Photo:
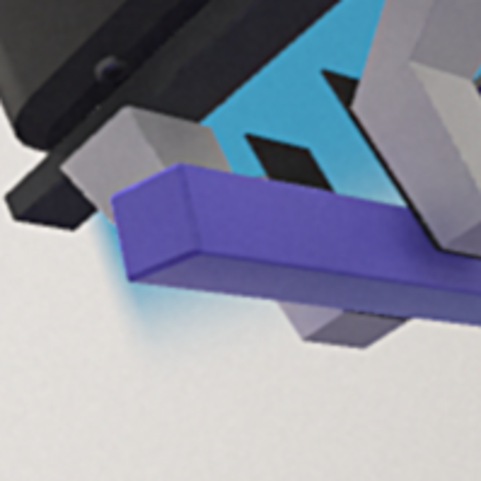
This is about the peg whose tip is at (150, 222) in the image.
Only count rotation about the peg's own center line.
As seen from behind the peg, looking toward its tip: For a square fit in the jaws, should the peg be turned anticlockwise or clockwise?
Clockwise
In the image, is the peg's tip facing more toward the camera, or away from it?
Toward
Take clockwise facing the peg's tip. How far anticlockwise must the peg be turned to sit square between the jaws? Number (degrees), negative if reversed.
15
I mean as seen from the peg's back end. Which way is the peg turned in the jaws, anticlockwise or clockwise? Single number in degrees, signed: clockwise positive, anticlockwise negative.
-15
